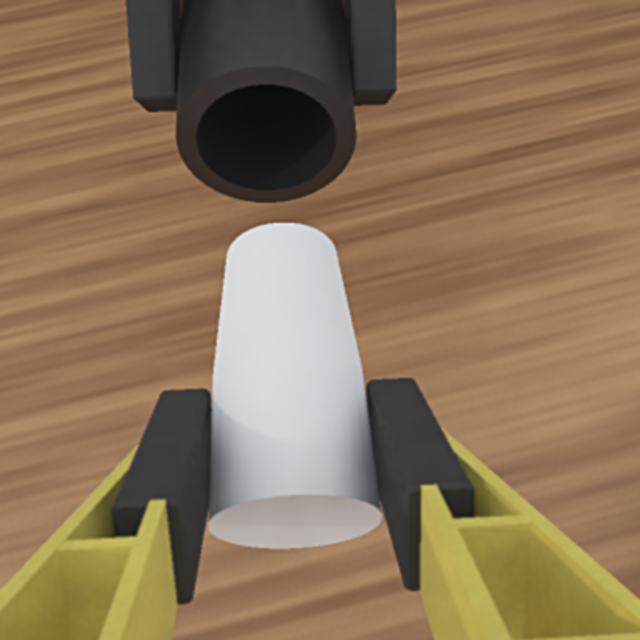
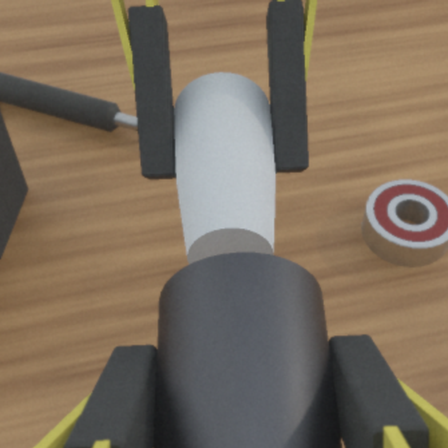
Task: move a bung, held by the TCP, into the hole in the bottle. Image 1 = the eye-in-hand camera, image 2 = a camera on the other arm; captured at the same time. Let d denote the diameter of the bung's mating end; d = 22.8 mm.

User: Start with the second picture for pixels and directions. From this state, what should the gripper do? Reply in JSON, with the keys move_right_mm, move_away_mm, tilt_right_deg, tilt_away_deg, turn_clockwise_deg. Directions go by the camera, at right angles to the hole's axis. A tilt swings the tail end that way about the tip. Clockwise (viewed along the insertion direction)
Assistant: {"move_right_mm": 1.7, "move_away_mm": -8.1, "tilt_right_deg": 1, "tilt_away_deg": 0, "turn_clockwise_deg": 0}
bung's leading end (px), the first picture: (281, 258)
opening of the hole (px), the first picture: (266, 141)
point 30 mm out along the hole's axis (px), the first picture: (270, 289)
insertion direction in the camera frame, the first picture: [-0.04, -0.89, 0.46]
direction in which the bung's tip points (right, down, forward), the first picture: [-0.06, -0.89, 0.46]
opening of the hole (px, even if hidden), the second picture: (241, 305)
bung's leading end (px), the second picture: (230, 257)
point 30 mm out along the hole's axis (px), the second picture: (235, 188)
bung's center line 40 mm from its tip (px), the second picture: (223, 130)
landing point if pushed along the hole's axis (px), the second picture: (233, 329)
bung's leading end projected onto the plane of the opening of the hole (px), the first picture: (279, 175)
